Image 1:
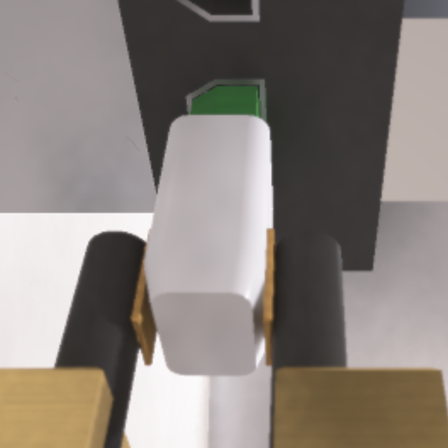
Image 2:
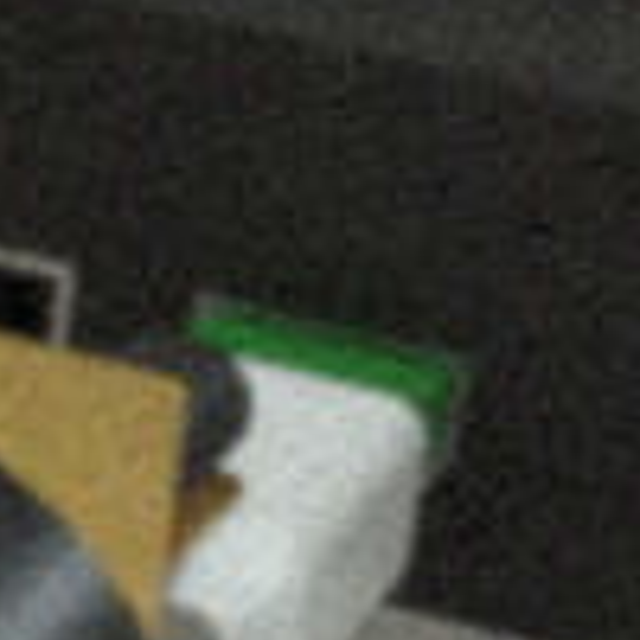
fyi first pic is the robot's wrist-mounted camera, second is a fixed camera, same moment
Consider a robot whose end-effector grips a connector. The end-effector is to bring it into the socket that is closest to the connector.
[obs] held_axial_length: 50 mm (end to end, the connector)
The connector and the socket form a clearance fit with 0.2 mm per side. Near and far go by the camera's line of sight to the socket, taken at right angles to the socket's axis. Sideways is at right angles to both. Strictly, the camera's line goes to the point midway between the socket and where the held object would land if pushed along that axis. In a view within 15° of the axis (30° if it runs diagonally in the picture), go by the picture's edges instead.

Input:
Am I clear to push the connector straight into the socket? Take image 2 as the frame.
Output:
Yes. It's lined up and straight, so push it straight in.
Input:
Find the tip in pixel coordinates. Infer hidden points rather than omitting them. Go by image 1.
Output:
[228, 132]
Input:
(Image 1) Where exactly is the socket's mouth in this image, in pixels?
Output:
[228, 131]
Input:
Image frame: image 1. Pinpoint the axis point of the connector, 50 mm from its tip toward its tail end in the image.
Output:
[206, 334]
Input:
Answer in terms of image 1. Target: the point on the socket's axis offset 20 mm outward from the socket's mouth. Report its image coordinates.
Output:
[221, 199]
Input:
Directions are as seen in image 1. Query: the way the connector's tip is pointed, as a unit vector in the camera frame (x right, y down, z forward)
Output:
[0.00, -0.76, 0.65]
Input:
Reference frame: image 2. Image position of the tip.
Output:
[320, 407]
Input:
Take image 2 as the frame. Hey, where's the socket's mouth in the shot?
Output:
[320, 406]
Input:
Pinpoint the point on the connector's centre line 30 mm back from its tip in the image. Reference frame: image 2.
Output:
[186, 552]
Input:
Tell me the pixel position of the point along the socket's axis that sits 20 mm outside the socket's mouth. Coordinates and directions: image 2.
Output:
[232, 500]
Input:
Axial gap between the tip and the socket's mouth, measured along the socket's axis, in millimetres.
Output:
0.2 mm
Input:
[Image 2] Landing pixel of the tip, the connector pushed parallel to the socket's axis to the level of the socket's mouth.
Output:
[320, 407]
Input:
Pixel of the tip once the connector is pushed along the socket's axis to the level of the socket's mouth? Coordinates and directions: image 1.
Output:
[228, 131]
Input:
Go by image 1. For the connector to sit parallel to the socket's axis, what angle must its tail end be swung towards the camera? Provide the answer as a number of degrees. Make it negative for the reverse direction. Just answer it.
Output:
0
